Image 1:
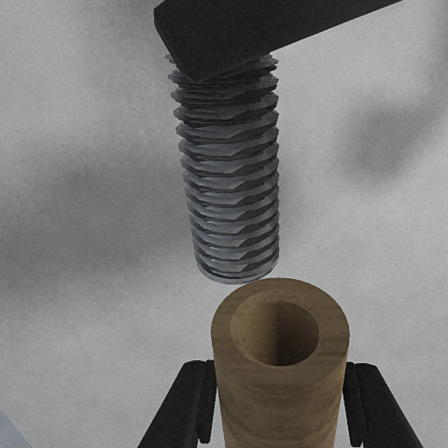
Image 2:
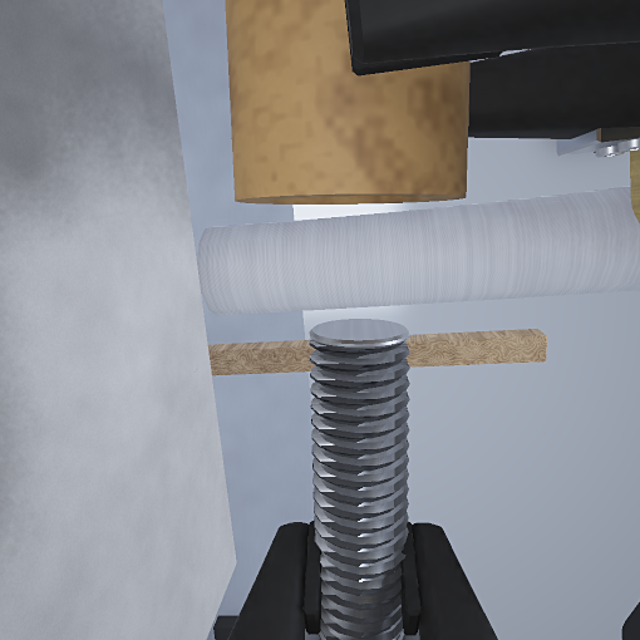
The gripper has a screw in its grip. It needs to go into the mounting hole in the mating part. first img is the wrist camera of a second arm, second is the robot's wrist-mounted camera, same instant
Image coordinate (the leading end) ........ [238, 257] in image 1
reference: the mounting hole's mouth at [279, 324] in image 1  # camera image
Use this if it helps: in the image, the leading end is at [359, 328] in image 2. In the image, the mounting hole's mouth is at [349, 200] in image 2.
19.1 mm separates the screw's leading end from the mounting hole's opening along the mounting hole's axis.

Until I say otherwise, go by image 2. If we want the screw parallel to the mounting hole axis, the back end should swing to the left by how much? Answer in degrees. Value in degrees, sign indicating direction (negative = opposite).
0

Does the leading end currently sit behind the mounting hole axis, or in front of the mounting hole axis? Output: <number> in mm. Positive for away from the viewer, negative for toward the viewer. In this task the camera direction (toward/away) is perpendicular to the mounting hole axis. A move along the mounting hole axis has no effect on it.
7.9

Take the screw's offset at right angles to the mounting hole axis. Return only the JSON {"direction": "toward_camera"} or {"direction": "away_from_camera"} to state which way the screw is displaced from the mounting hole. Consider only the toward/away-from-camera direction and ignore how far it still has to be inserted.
{"direction": "away_from_camera"}
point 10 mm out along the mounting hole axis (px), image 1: [279, 289]
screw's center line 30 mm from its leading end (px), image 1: [225, 97]
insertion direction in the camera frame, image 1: [0.02, 0.88, 0.48]
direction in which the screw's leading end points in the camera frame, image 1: [0.03, 0.88, 0.48]
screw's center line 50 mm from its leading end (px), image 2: [361, 610]
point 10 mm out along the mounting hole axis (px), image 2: [350, 275]
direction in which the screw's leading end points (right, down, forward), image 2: [-0.01, -0.98, -0.17]
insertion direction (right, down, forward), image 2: [-0.01, -0.99, -0.16]
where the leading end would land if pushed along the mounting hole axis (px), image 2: [358, 202]
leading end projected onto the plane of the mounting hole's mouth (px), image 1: [242, 328]

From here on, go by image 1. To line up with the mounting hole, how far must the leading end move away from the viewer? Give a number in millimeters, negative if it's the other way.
0.7

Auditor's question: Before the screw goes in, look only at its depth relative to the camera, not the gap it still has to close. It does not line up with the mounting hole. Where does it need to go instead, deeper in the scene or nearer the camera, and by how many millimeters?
Deeper in the scene, 0.7 mm
